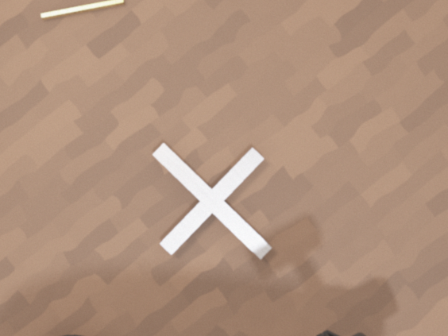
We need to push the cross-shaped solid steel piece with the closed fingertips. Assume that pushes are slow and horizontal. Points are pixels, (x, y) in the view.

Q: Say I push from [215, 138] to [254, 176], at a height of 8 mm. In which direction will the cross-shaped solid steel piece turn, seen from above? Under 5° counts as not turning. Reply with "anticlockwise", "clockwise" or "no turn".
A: clockwise
